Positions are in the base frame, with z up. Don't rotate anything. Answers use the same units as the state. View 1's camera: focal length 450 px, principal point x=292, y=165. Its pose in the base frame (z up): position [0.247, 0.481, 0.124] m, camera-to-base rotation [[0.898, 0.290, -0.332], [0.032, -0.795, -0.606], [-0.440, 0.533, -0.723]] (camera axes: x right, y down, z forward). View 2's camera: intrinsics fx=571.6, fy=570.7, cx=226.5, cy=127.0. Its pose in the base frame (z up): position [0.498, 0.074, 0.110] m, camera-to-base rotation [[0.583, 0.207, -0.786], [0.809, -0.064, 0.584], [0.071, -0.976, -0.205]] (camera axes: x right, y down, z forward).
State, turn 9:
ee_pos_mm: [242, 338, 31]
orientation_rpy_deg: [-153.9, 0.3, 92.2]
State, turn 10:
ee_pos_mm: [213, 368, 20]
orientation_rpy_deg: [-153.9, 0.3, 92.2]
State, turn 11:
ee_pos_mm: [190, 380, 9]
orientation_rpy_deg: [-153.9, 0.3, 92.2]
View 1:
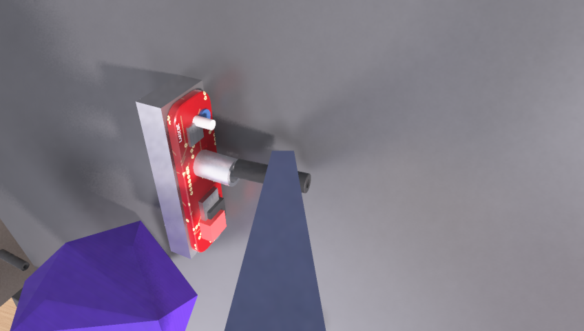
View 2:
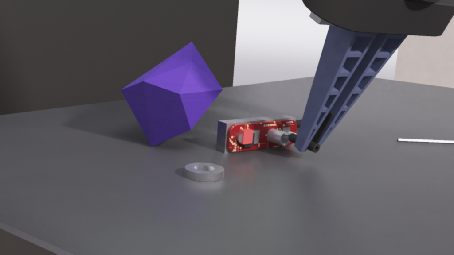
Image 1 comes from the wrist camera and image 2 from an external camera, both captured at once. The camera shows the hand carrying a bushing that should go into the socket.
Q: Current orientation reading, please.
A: [-153.9, 0.3, 92.2]

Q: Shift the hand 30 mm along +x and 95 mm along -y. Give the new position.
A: [220, 285, 9]

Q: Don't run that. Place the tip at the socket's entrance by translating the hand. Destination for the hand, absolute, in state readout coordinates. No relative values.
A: [188, 376, 7]
